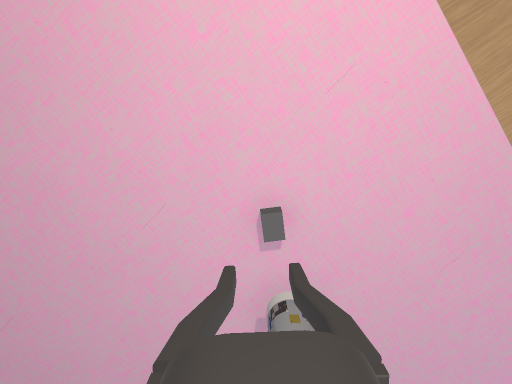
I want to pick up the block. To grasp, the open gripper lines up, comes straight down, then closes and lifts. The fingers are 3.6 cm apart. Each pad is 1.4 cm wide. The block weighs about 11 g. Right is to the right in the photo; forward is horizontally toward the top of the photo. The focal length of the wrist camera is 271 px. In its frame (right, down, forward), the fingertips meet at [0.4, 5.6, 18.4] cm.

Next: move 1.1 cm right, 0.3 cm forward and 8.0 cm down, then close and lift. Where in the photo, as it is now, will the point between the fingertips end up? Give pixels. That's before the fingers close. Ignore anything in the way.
[271, 228]

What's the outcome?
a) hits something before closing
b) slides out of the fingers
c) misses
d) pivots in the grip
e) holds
c
